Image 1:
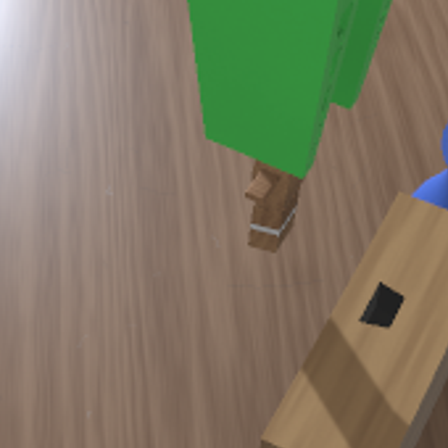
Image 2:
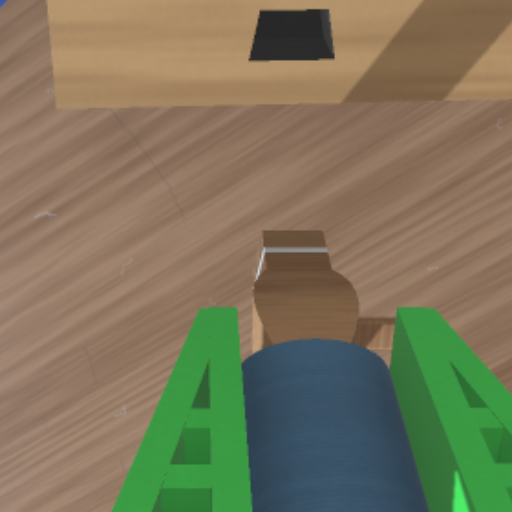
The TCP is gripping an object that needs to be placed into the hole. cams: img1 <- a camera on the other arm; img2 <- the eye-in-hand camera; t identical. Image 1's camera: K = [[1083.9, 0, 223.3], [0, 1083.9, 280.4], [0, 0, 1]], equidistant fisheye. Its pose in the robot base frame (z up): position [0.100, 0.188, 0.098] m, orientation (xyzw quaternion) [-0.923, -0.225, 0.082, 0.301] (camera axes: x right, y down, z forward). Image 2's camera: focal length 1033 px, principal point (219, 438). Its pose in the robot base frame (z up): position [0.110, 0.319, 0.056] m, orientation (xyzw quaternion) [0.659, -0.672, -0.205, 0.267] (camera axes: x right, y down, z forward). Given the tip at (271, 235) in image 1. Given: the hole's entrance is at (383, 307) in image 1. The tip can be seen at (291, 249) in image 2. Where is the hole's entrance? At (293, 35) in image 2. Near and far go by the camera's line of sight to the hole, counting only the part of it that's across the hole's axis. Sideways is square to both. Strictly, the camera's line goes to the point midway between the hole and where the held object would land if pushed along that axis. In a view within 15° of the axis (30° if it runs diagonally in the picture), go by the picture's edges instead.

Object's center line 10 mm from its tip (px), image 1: (277, 197)
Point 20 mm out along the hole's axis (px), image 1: (395, 238)
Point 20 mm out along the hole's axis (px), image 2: (322, 101)
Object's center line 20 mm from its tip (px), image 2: (305, 331)
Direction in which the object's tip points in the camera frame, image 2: [-0.02, -0.58, 0.81]
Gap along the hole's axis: 7.7 mm
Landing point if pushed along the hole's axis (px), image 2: (282, 219)
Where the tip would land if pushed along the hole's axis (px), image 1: (270, 261)
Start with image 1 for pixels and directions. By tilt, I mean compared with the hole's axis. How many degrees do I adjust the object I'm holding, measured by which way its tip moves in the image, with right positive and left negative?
5°
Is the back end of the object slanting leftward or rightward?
It slants rightward.
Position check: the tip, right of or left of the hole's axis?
Left
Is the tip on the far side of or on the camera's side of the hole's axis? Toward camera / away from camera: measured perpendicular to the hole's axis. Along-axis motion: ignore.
Far side
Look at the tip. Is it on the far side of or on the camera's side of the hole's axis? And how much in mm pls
7.8 mm to the far side
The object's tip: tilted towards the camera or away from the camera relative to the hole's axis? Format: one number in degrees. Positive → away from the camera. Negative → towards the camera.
-3
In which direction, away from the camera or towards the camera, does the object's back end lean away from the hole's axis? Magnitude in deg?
3° away
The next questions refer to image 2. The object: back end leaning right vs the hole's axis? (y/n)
No
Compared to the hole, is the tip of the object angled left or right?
Right.
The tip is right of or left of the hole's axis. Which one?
Left
